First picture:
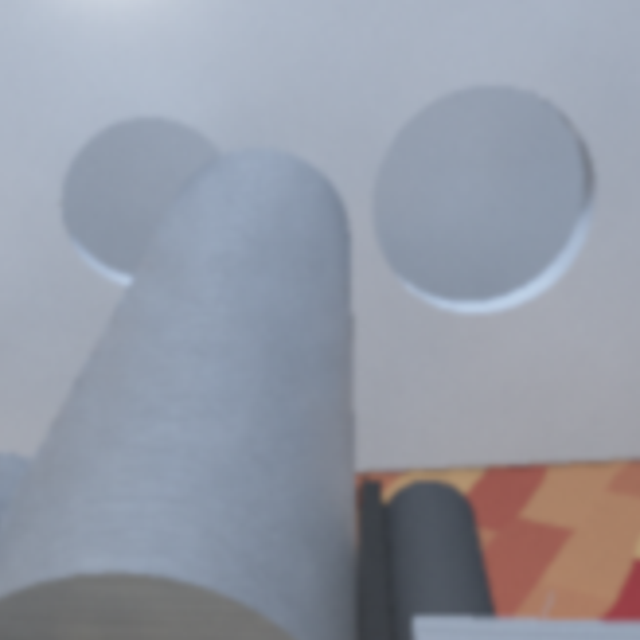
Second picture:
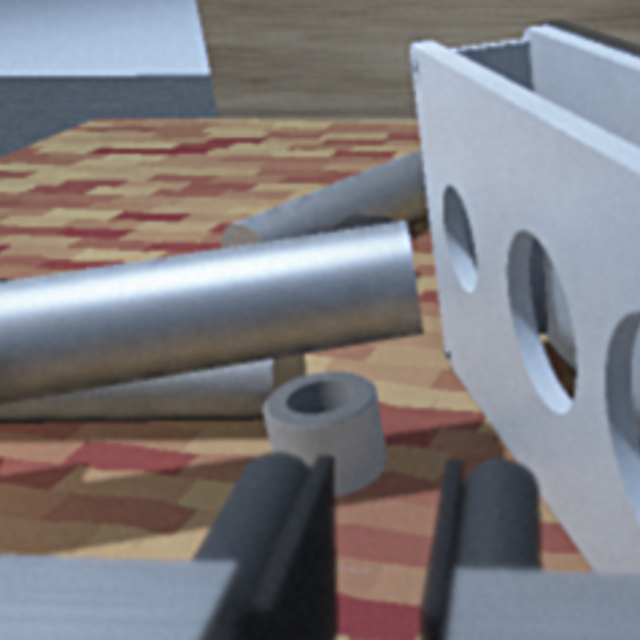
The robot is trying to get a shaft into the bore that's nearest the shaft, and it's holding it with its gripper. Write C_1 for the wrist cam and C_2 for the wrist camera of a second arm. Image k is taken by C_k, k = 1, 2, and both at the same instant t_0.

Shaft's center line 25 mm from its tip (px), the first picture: (248,281)
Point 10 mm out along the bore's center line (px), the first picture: (152,216)
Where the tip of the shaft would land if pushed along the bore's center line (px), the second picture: (479,264)
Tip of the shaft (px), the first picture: (259,237)
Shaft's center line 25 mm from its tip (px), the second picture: (321,292)
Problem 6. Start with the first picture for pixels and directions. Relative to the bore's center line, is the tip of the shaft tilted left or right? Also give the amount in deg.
10° right
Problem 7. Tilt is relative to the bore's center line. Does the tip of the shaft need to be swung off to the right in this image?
No.
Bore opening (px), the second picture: (459,238)
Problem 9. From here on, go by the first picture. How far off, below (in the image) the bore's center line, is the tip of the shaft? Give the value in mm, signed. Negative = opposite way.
2
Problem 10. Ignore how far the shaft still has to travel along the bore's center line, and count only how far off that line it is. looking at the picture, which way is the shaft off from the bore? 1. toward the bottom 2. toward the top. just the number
1
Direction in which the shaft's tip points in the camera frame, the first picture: [0.00, -0.31, 0.95]
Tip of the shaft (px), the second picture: (414,278)
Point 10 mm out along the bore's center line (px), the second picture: (426,244)
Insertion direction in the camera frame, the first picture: [-0.18, -0.29, 0.94]
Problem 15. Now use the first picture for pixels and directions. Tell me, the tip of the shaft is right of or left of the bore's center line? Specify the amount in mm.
18 mm right
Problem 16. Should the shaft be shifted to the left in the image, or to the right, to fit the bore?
It should be shifted to the left.
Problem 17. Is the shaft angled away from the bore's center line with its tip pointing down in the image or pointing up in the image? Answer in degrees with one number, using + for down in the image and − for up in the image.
-1
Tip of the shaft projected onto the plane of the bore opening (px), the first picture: (247,213)
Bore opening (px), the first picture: (150,203)
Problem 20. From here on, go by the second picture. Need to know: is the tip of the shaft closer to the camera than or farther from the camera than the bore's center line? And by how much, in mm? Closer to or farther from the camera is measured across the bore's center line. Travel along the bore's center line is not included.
16 mm closer
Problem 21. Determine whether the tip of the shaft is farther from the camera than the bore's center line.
No
